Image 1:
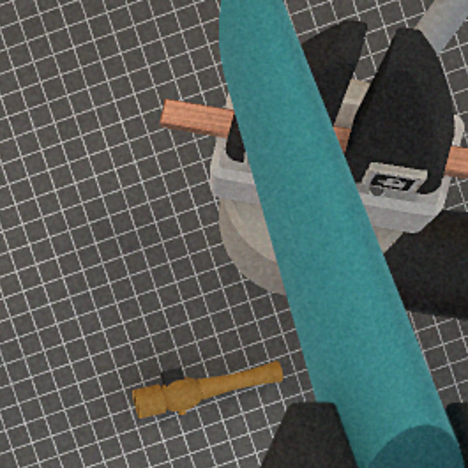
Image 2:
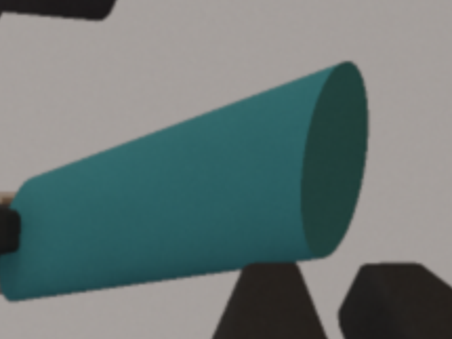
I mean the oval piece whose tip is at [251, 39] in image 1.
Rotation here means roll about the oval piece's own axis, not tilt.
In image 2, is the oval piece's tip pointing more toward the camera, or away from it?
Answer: Toward

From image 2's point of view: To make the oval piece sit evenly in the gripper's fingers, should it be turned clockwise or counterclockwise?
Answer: Counterclockwise

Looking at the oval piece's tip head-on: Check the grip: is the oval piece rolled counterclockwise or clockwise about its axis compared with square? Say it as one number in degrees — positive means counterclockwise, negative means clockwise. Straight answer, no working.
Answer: -15

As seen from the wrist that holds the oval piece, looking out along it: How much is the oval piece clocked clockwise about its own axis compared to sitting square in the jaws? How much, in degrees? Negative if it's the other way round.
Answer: -15

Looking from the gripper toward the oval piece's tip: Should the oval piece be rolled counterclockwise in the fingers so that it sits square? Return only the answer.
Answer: No
